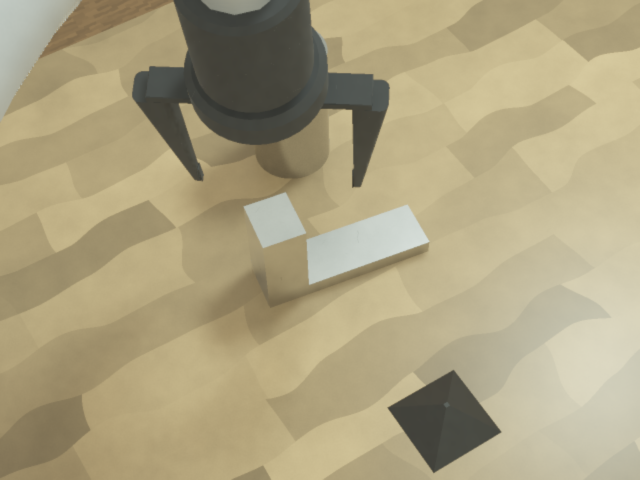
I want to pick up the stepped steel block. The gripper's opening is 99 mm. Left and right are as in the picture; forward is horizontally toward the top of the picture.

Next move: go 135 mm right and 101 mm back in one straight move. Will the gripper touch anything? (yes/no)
no
